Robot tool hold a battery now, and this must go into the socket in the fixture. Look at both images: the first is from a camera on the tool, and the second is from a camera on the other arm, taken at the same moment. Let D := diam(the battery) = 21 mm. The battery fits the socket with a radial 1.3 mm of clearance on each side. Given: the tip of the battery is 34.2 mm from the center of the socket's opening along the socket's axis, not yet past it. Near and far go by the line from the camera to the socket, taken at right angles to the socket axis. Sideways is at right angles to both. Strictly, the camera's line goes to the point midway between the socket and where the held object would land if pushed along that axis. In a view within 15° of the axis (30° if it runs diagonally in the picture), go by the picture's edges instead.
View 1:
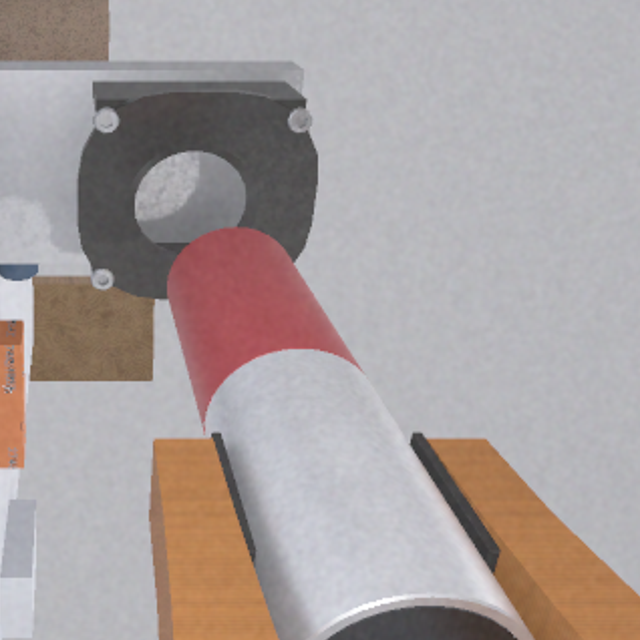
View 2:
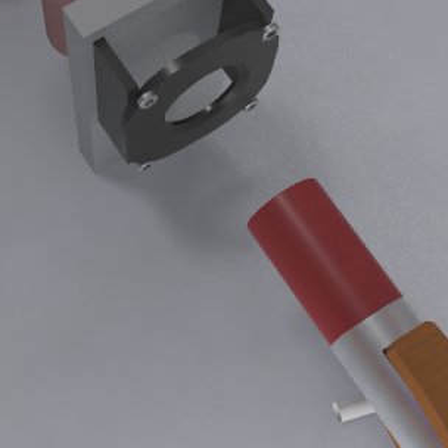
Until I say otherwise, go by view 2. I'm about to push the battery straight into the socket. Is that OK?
Yes. It's lined up and straight, so push it straight in.

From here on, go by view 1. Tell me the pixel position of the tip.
(230, 284)

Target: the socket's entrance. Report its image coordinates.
(191, 207)

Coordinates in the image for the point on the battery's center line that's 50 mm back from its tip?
(328, 508)

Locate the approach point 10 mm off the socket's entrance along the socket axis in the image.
(200, 226)

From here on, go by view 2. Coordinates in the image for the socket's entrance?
(205, 99)

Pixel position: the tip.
(280, 202)

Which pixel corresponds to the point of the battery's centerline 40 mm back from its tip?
(377, 336)

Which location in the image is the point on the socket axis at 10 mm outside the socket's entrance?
(227, 129)

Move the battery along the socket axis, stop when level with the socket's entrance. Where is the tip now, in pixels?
(205, 98)

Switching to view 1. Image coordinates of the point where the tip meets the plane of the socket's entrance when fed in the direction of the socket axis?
(195, 205)

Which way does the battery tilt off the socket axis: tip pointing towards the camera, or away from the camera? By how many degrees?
0°
